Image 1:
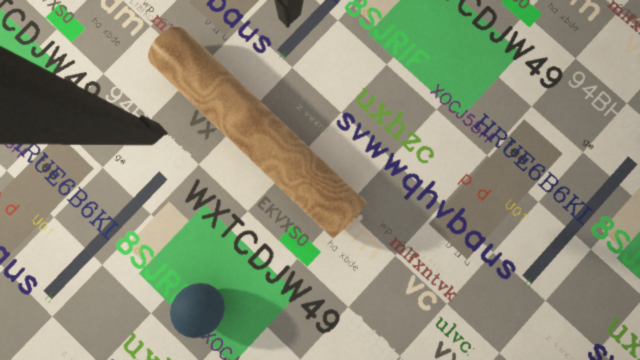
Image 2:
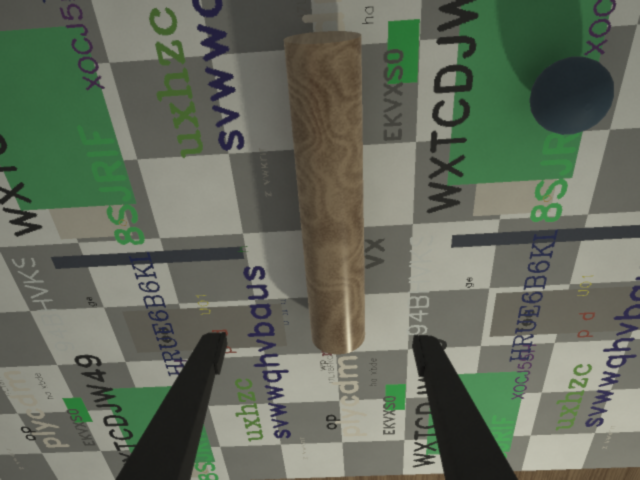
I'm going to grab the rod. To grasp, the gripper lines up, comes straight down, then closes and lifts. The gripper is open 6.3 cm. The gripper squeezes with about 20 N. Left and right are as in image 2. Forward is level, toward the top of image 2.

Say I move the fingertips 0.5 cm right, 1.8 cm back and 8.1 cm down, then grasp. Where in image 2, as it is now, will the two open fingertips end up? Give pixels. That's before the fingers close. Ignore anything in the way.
(268, 252) and (393, 253)

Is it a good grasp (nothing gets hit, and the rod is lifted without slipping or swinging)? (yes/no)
yes

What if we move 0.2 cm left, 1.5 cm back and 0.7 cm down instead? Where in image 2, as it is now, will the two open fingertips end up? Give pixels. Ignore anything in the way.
(229, 354) and (400, 356)

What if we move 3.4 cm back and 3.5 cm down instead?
(249, 338) and (391, 340)
